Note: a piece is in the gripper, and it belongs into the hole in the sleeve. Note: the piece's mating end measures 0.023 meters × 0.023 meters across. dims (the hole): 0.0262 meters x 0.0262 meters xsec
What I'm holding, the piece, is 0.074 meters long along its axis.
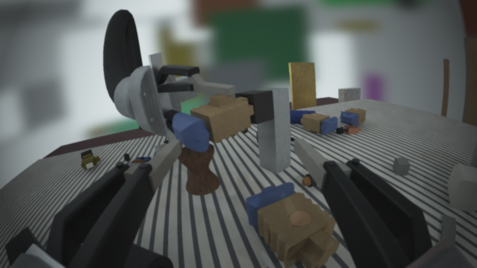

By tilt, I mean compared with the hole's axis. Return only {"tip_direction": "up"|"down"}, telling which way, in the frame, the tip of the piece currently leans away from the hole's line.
{"tip_direction": "up"}

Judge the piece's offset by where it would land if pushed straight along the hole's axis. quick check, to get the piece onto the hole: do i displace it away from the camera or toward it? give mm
away from the camera, 4 mm

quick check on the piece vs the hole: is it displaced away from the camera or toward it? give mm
toward the camera, 4 mm
